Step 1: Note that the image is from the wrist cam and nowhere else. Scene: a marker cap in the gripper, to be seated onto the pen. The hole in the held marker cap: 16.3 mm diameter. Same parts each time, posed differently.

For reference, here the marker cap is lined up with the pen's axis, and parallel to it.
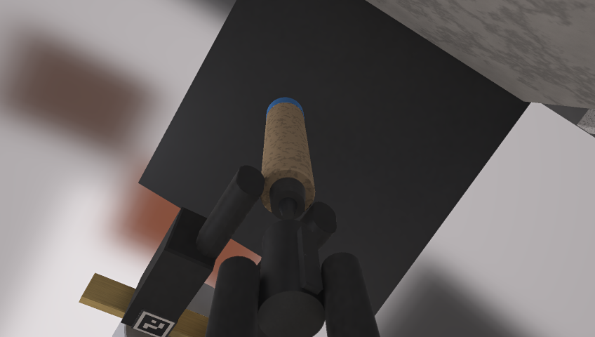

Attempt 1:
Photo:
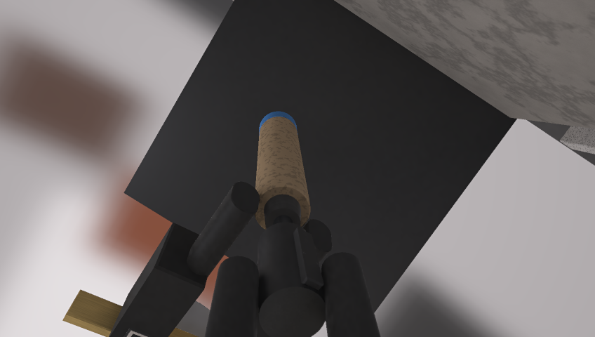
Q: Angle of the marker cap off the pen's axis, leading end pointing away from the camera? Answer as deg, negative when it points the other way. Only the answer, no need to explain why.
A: +2
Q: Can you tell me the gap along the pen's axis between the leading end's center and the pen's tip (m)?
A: 0.012 m

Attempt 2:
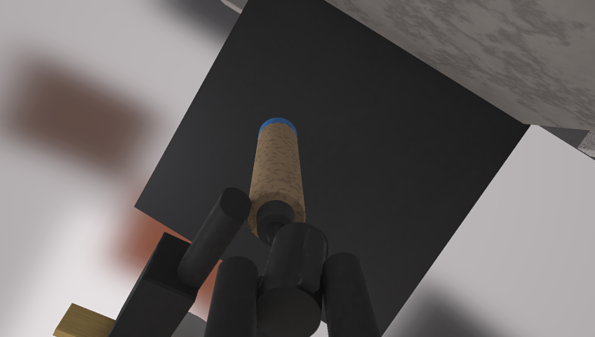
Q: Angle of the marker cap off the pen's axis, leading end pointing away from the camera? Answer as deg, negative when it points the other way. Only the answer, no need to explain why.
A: +1
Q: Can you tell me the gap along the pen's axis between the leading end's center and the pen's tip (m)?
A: 0.004 m

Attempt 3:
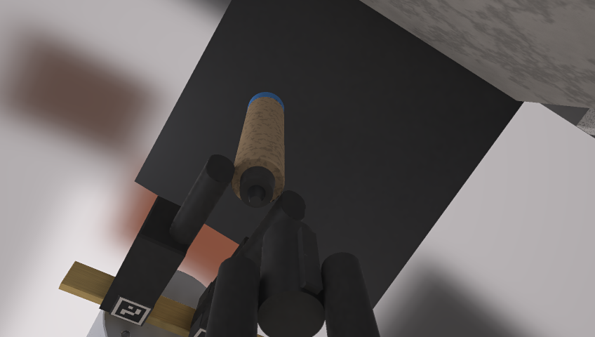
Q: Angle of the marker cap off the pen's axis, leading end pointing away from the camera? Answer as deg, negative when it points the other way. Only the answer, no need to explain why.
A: 0
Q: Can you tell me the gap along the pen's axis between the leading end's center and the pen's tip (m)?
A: 0.025 m

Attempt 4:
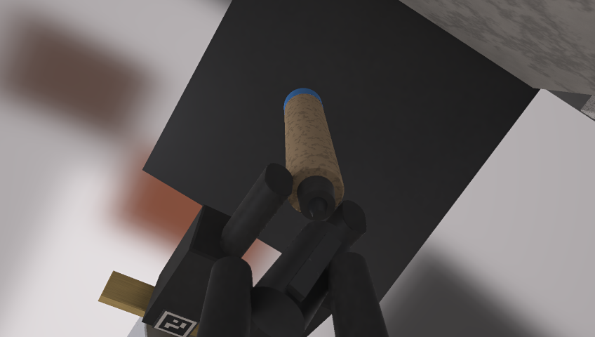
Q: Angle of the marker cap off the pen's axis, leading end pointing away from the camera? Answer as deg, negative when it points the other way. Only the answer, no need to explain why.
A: +5
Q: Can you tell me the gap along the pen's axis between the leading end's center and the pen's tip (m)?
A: 0.014 m

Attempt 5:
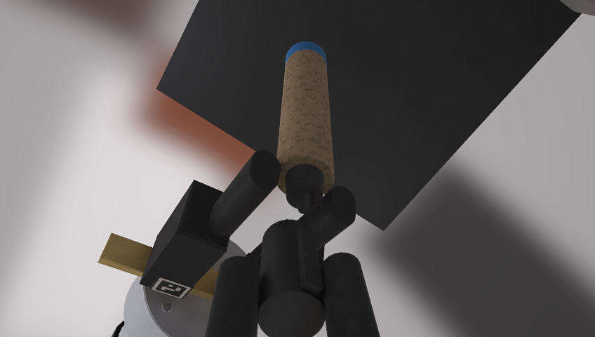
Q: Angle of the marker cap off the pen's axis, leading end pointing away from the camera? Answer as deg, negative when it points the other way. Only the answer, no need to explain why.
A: +14
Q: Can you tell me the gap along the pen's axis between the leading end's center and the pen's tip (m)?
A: 0.011 m
